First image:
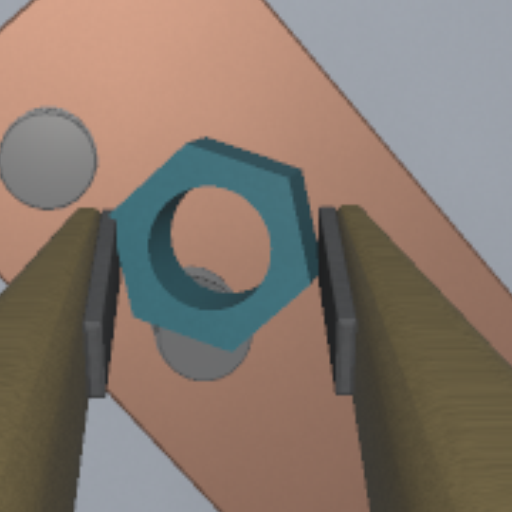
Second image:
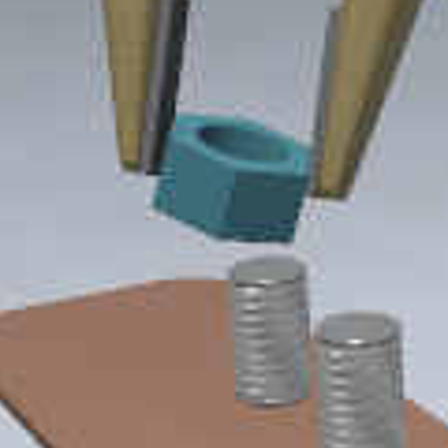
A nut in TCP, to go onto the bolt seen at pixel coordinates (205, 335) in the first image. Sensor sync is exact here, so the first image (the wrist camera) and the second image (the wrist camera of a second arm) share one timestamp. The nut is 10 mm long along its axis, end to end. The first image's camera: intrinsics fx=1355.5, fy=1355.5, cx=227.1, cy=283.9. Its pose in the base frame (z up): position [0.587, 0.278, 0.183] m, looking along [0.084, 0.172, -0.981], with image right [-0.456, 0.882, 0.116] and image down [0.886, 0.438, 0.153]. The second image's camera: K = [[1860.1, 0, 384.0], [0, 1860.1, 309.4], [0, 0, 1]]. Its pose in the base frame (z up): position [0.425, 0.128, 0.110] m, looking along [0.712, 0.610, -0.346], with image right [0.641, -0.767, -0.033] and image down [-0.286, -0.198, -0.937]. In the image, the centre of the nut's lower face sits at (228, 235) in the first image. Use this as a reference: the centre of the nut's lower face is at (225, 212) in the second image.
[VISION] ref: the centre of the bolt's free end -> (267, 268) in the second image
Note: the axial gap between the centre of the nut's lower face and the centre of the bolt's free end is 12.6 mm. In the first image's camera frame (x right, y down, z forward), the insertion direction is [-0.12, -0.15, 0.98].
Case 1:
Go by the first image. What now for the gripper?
Tilt the nut's tail end 18° to the right, pivoting on its leading end. Shift the nut 1.3 mm to the left and 13.7 mm toward the bottom of the picture. Then guide it straight on.
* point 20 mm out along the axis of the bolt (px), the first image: (224, 371)
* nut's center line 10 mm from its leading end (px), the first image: (209, 248)
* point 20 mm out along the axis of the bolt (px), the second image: (259, 134)
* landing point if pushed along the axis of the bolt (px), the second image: (231, 299)
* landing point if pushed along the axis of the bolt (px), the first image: (215, 222)
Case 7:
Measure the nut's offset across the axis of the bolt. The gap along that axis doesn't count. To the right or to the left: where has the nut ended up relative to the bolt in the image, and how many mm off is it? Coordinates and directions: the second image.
To the left, 5.4 mm
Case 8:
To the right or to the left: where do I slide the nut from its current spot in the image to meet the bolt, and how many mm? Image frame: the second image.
To the right, 5.4 mm
